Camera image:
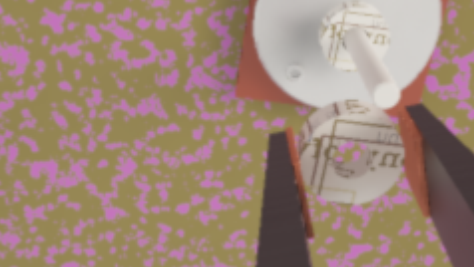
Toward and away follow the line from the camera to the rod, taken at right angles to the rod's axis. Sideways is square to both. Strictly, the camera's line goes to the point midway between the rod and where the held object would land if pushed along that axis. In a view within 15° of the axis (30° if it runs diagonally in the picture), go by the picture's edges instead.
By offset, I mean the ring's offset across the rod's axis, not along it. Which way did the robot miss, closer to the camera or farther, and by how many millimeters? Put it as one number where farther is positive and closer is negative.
-9.7 mm
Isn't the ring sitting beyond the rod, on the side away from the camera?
No
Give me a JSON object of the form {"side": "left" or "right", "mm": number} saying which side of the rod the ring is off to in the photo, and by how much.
{"side": "left", "mm": 13.0}
